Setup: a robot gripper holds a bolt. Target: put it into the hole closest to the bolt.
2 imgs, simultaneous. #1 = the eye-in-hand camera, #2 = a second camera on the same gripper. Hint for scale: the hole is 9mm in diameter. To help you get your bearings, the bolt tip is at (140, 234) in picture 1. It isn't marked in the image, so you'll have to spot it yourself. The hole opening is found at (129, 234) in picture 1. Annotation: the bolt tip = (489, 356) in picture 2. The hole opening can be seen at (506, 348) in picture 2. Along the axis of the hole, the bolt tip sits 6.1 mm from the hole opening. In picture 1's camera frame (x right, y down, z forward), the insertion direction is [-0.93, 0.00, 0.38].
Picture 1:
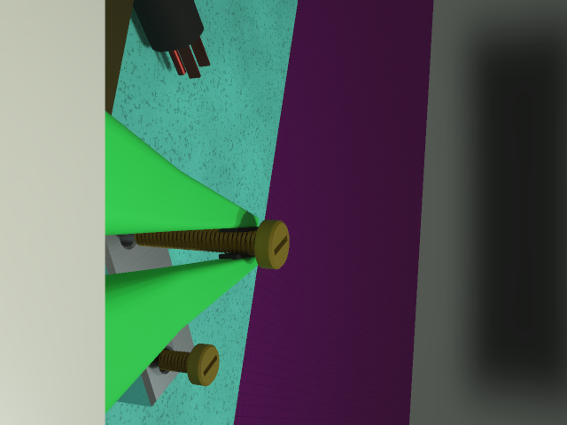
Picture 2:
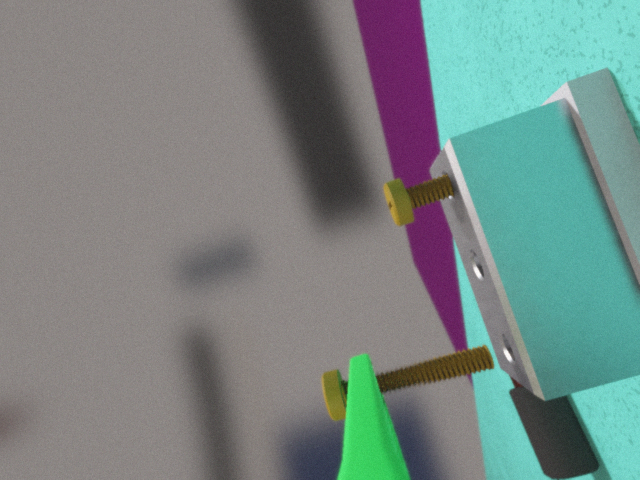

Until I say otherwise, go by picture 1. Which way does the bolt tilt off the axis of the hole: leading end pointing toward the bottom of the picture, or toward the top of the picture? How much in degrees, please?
Up, 3 degrees

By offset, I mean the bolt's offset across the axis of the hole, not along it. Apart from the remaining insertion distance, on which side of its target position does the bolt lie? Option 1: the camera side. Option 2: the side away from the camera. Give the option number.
1
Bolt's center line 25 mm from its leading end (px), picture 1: (203, 239)
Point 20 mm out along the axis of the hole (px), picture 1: (177, 235)
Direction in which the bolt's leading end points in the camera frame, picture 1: [-0.93, -0.05, 0.38]
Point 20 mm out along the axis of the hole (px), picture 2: (444, 366)
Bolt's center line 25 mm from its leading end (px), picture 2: (410, 376)
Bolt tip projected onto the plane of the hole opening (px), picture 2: (508, 350)
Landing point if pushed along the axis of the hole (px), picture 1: (126, 234)
